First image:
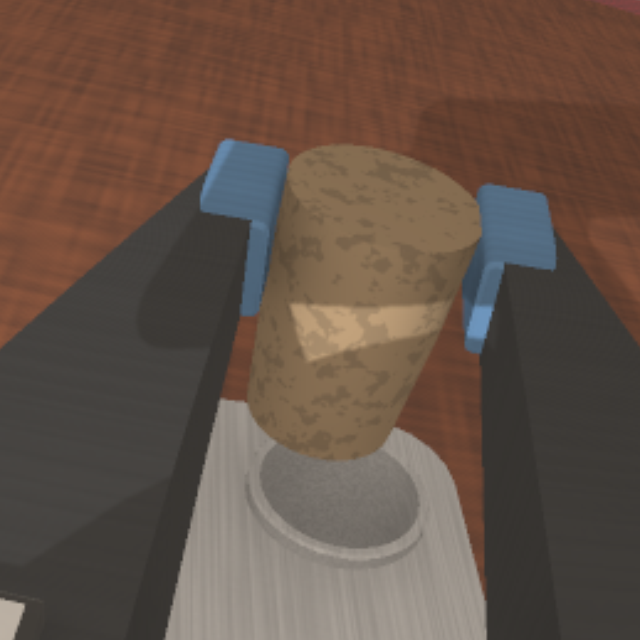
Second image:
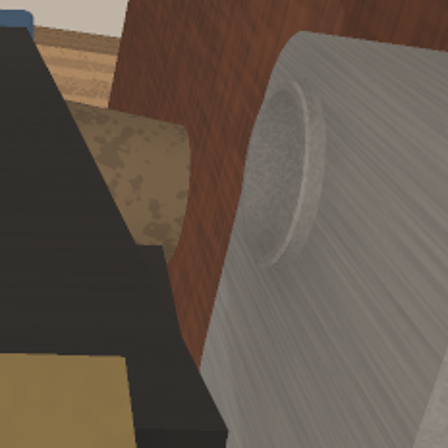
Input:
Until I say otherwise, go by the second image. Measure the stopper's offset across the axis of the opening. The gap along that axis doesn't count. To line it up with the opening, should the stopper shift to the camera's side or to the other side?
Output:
the camera's side

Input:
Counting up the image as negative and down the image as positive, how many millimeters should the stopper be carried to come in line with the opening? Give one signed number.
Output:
-4.6 mm

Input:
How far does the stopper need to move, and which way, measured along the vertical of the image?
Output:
4.6 mm toward the top

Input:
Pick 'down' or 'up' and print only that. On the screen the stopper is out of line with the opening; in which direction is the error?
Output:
down
